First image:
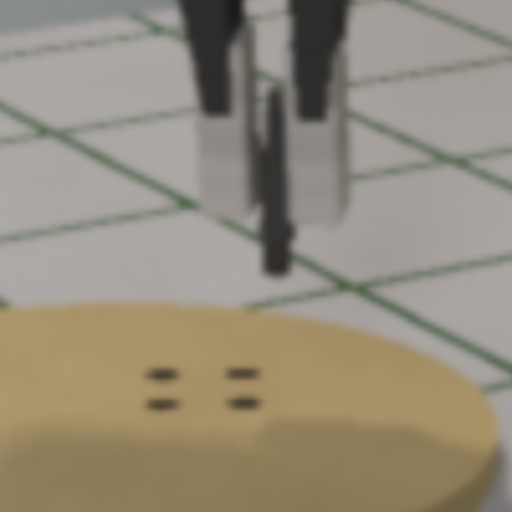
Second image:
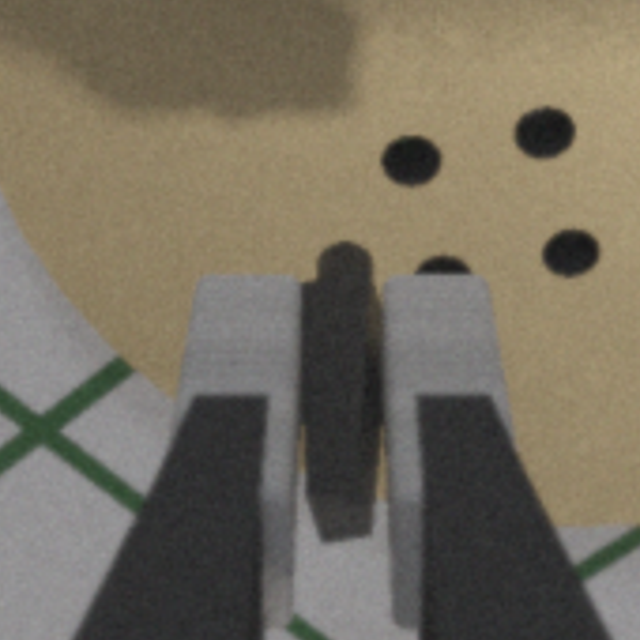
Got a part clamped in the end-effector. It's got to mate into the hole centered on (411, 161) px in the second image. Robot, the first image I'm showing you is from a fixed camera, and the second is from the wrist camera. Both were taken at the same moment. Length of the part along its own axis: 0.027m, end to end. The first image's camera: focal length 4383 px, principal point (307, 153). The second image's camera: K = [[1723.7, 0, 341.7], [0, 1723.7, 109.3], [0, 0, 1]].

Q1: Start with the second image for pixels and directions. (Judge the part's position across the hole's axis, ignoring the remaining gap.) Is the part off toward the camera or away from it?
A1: toward
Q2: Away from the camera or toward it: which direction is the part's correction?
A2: Away from the camera.
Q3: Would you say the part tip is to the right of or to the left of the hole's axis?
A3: left
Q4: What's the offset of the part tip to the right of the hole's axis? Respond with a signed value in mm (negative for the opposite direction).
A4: -6
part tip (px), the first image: (276, 273)
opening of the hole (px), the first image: (244, 403)
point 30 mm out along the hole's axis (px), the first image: (242, 206)
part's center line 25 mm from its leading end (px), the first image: (278, 106)
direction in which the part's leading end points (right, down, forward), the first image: [-0.01, 0.96, 0.29]
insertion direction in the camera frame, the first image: [0.00, 0.96, 0.28]
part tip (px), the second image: (345, 263)
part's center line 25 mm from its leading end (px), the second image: (339, 491)
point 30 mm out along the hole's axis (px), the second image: (425, 377)
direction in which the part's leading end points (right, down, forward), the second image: [0.02, -0.50, 0.87]
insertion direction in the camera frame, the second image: [0.00, -0.50, 0.87]
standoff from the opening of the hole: 22 mm
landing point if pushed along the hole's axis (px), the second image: (344, 119)
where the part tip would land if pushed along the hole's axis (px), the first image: (277, 415)
